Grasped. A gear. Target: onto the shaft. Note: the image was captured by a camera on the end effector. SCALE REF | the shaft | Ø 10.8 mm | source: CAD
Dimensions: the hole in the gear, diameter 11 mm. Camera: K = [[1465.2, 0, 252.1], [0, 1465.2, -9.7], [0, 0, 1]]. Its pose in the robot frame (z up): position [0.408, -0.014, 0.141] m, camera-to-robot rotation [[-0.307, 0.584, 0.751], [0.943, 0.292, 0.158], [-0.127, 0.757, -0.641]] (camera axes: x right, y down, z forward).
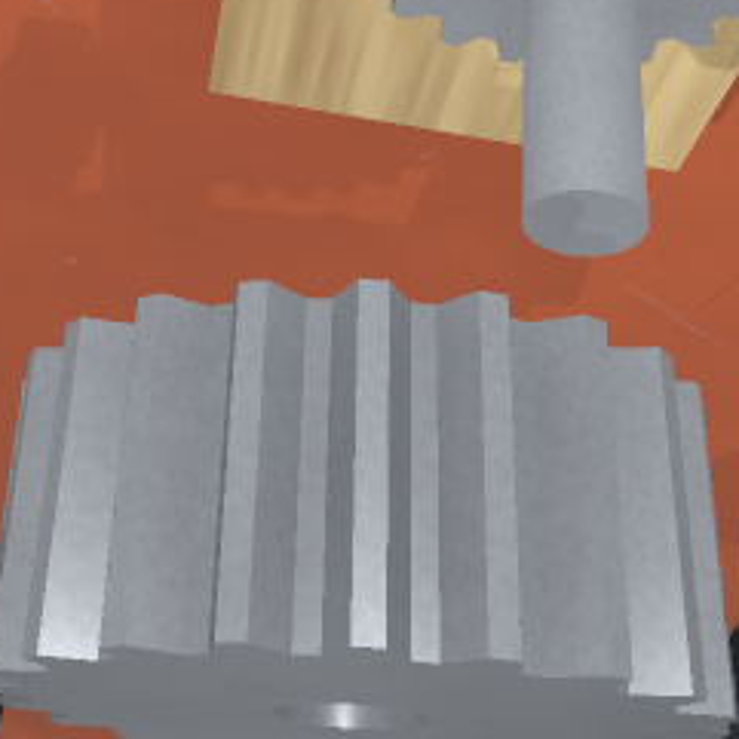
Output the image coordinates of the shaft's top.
[584, 224]

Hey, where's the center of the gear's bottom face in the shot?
[357, 411]

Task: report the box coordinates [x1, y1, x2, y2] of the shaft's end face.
[522, 190, 648, 256]

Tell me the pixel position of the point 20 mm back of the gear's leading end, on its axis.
[351, 696]

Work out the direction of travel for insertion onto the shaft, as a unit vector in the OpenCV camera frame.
[0.13, -0.76, 0.64]

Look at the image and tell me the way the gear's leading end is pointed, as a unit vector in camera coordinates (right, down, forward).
[0.06, -0.83, 0.56]

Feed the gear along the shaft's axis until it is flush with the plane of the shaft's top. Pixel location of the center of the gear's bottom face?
[377, 180]

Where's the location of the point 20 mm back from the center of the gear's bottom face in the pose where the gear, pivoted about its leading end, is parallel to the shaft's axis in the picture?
[333, 687]

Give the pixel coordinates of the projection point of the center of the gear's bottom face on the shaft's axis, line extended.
[589, 458]

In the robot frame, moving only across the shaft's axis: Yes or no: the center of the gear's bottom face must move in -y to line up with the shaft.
no

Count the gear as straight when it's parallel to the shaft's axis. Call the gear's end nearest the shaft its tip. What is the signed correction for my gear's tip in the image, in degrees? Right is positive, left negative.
3.1°

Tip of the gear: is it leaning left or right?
Left.

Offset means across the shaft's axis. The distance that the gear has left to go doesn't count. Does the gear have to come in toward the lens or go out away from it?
out

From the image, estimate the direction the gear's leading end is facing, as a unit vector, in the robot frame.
[-0.09, -0.10, -0.99]

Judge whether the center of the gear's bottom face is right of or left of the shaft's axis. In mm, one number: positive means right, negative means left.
-17.9

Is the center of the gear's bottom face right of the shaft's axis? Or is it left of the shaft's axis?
left

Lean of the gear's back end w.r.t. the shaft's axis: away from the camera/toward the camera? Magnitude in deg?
away, 6.7°

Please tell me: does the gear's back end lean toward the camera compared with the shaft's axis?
no

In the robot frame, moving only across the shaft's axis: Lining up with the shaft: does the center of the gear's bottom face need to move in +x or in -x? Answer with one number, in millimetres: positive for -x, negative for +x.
2.5

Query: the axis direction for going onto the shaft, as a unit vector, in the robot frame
[0.00, 0.00, -1.00]

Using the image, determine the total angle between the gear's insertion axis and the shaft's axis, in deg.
7.4°

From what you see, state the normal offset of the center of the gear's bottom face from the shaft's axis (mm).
18.6 mm
